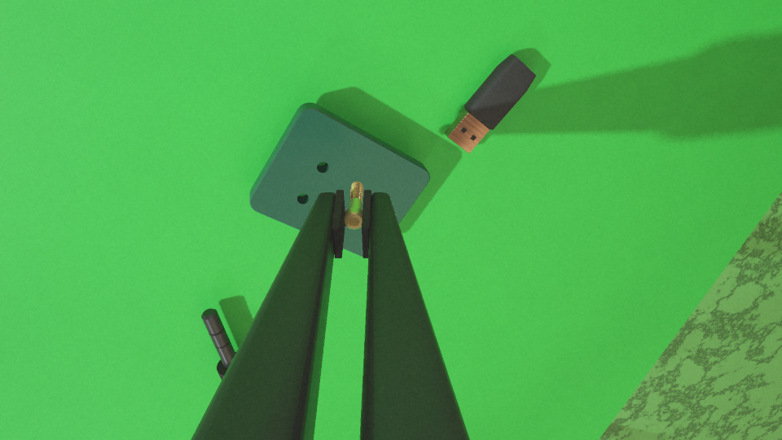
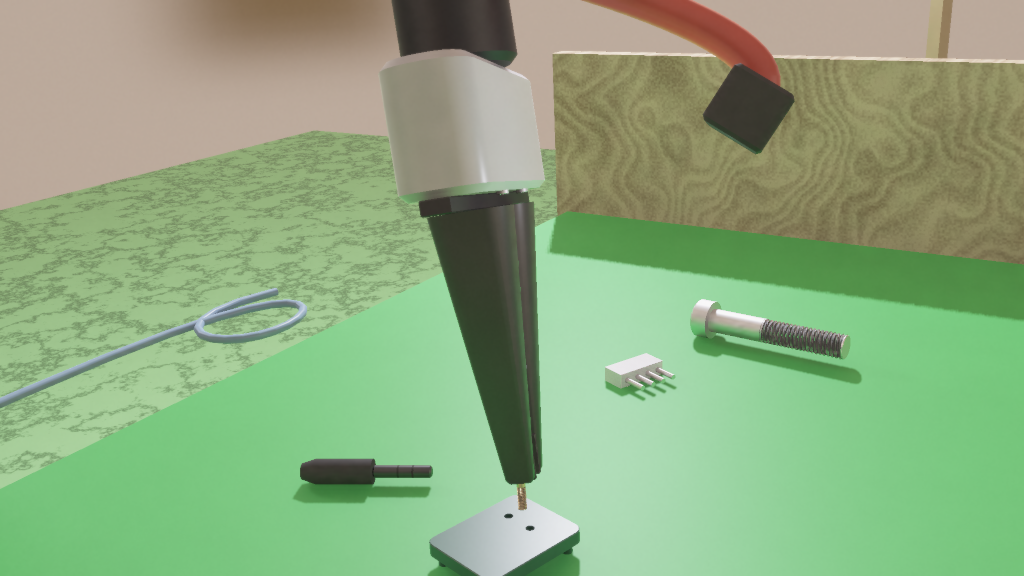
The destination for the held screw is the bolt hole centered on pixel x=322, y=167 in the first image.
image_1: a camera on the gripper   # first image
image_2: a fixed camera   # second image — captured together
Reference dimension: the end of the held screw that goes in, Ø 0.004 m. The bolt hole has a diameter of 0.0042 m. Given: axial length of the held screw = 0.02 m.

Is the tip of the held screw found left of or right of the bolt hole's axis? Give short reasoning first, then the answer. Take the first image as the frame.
Tip at (357, 186), bolt hole at (322, 167)
Gap along the axis ≈ 15.5 mm
Pushed straight in, it lands at (349, 166)
Its miss has a component of 26.0 px right
Scale that way ≈ 2.86 px/mm
Offset = 26.0 / 2.86 = 9.1 mm
Answer: right

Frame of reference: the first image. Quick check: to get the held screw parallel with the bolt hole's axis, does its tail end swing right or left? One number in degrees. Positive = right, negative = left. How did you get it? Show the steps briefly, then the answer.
Tip at (357, 186)
10 mm back along its center line: (355, 203)
If it were straight, that would be at (362, 200)
The difference has a component of 7.5 px left
At about 3.21 px/mm, that's 7.5 / 3.21 = 2.3 mm
Its tail end leans asin(2.3 / 10) = 13° that way, so its tip points right
Answer: +13

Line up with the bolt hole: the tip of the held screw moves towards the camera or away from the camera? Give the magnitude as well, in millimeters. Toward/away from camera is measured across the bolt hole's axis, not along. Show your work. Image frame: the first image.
The first image: tip at (357, 186), bolt hole at (322, 167)
The second image: tip at (522, 508), bolt hole at (530, 528)
Let g be the gap along the axis, d the offset away from the first image's camera, and s the offset to the right in the first image
s ≈ 9.1 mm
In the first image it looks 8.7 mm out along the axis: 0.44 g + 0.9 d - 0.05 s = 8.7
In the second image it looks 8.0 mm out along the axis: 0.84 g + 0.01 d - 0.55 s = 8.0
Solving: g = 15.5 mm, d = 2.6 mm
Answer: towards, 2.6 mm
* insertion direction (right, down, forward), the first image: [-0.22, -0.51, 0.83]
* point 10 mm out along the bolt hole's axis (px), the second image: (529, 508)
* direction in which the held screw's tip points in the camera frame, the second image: [0.07, 0.99, 0.10]
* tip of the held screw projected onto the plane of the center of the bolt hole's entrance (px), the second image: (524, 540)

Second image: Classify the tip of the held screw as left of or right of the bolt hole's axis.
left

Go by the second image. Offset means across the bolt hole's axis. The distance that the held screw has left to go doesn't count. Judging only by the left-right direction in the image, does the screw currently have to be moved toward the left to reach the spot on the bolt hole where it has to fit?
No
